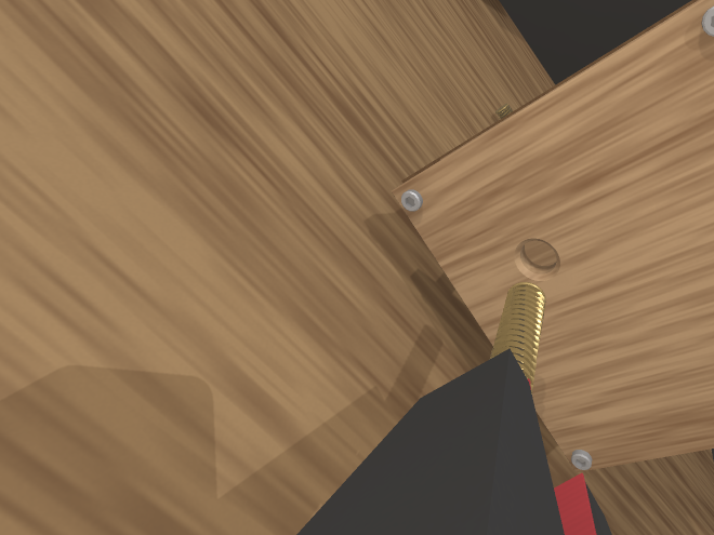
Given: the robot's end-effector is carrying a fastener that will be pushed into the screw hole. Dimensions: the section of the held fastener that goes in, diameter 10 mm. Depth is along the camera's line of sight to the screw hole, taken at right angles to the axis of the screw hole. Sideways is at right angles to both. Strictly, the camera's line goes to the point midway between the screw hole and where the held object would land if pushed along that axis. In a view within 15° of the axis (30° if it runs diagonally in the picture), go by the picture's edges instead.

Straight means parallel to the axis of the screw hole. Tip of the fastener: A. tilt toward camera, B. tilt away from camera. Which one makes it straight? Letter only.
B
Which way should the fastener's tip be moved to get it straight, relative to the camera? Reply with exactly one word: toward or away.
away
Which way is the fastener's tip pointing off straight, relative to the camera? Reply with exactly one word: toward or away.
toward
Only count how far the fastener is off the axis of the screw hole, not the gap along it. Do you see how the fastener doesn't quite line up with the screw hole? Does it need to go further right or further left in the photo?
It needs to go further left.
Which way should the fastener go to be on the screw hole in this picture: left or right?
left
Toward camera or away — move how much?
2.5 mm toward the camera.
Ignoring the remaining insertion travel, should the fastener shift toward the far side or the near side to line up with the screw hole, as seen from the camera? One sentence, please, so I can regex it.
It should shift toward the near side.
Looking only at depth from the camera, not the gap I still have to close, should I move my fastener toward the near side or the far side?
Toward the near side.
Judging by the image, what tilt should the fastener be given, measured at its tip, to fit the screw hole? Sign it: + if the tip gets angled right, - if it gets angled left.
9°
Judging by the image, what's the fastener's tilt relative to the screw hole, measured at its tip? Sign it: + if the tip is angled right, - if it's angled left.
-9°
